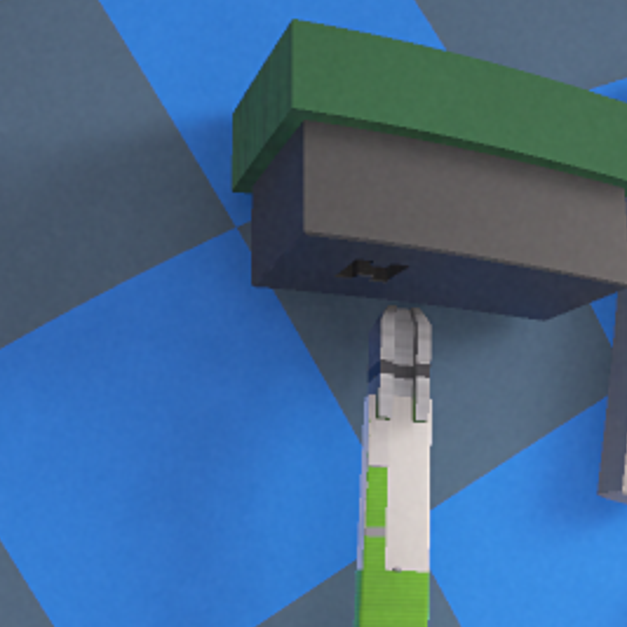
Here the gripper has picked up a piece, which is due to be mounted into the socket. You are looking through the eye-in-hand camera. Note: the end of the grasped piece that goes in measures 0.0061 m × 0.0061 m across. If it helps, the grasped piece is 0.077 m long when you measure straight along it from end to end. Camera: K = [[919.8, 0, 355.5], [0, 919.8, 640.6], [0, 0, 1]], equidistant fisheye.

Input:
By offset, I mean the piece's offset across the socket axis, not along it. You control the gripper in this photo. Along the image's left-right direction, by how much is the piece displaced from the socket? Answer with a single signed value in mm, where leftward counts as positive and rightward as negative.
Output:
-3.3 mm

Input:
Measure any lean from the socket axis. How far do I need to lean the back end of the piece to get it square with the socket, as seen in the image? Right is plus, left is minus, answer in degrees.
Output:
3°

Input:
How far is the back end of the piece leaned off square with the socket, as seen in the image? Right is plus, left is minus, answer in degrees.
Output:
-3°

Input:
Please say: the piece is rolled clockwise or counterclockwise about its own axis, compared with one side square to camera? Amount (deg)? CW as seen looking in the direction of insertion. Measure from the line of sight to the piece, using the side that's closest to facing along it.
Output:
Clockwise, 16 degrees

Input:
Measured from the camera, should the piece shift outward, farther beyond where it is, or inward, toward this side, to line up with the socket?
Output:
Inward

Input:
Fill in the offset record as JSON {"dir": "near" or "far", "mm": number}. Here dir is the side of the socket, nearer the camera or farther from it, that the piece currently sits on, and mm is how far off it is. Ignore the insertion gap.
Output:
{"dir": "far", "mm": 3.0}

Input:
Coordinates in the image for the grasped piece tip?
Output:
[399, 310]

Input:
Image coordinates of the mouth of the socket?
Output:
[371, 271]

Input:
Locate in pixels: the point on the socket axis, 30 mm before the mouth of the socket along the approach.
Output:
[376, 517]

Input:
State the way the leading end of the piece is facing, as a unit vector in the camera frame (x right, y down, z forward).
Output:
[0.03, -1.00, -0.05]

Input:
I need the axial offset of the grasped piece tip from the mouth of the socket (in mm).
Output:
4.3 mm

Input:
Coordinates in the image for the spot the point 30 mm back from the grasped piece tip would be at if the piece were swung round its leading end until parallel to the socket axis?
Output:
[404, 553]

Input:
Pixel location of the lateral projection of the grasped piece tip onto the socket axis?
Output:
[372, 304]

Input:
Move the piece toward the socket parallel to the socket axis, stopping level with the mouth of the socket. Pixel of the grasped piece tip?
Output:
[399, 278]

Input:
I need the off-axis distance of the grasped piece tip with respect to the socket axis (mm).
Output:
4.4 mm

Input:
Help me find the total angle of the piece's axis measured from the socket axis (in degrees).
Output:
3 degrees
